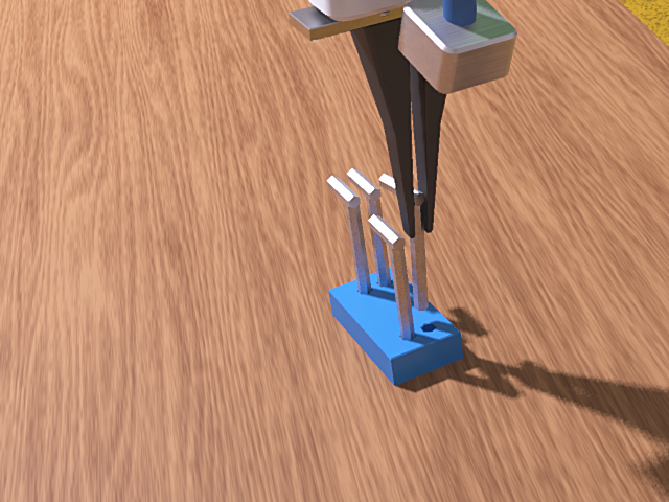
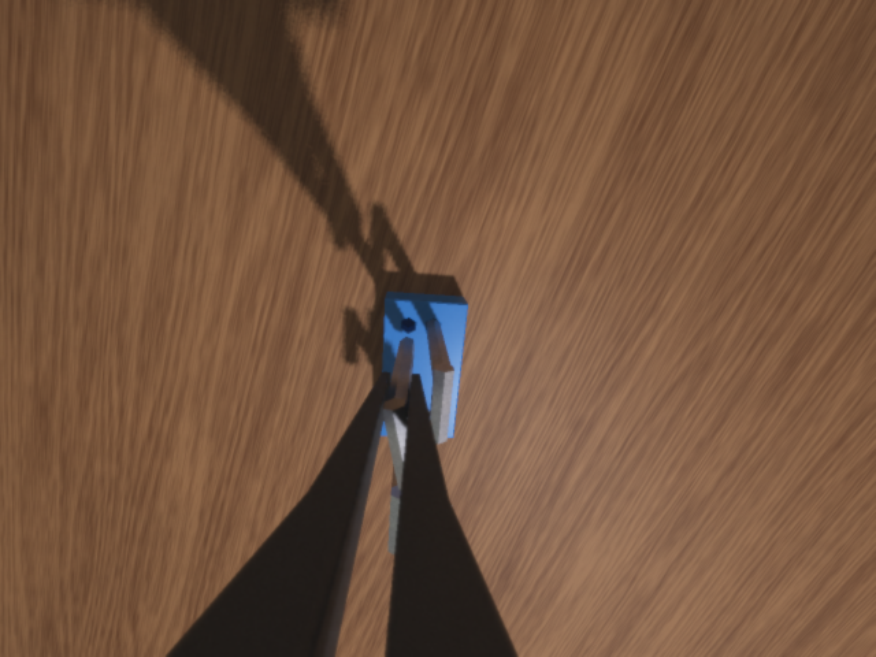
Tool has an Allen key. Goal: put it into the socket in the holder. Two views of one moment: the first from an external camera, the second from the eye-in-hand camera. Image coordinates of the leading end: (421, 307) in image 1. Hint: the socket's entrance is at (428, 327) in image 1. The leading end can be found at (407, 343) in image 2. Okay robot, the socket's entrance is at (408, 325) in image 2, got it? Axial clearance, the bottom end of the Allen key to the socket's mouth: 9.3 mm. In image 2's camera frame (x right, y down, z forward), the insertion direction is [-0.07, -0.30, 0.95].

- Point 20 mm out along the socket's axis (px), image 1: (424, 296)
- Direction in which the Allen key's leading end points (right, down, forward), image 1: [0.09, 0.84, 0.54]
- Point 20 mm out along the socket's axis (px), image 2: (407, 338)
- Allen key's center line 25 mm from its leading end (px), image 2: (404, 362)
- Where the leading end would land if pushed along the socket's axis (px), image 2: (407, 337)
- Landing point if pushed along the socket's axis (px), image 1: (422, 321)

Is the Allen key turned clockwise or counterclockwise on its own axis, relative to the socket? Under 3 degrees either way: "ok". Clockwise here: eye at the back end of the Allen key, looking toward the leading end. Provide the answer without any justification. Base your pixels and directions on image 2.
Counterclockwise

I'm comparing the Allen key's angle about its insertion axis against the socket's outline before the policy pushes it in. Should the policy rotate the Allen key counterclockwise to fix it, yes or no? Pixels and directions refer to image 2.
No.

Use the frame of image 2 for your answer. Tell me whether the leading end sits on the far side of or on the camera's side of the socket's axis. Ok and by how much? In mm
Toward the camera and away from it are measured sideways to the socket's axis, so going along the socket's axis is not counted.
6.3 mm to the far side

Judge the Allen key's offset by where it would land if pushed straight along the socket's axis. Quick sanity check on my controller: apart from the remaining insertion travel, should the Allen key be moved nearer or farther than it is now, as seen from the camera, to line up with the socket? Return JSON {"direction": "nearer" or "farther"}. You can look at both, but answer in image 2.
{"direction": "nearer"}

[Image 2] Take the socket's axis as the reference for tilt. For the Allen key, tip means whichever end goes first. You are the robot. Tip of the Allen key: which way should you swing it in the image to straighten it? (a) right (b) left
b

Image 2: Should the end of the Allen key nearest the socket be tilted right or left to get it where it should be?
left

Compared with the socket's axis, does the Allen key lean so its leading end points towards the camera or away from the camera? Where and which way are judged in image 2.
Away

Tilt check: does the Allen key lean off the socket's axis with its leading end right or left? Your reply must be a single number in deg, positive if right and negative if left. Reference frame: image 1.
-3

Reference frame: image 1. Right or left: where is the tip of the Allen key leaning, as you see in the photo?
left

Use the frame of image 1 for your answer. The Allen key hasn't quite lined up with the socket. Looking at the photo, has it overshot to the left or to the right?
It has overshot to the left.

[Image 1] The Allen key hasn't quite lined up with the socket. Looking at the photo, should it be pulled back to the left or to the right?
It should be pulled back to the right.
